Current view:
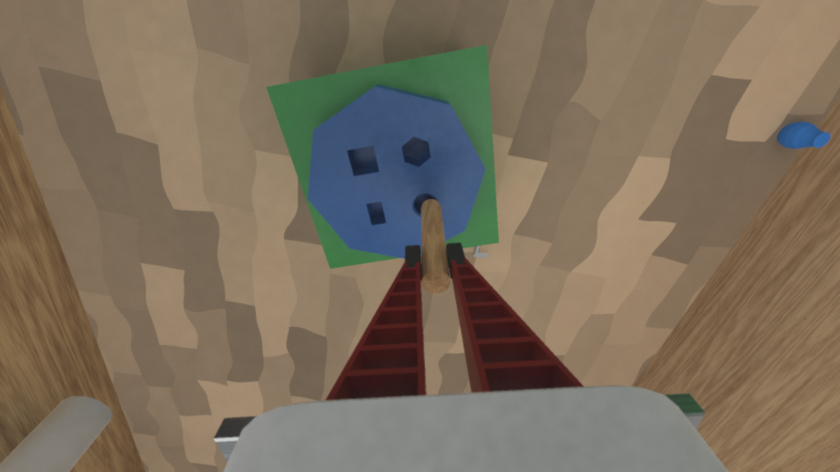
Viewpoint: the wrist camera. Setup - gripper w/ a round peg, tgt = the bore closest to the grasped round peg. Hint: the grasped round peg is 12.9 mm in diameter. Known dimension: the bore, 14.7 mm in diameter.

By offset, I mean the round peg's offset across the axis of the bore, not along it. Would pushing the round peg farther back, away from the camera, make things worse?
Yes
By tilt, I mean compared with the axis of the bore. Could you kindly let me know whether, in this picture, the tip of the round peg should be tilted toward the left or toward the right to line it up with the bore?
The tip should be tilted toward the left.
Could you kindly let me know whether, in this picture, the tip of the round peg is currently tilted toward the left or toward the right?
The tip is tilted toward the right.
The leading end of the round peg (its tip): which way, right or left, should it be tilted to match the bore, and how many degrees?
Left, 1.8°
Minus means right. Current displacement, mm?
-3.5 mm
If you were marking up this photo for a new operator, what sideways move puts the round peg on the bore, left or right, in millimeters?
Left, 3.5 mm
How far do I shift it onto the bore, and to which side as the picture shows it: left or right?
3.5 mm to the left
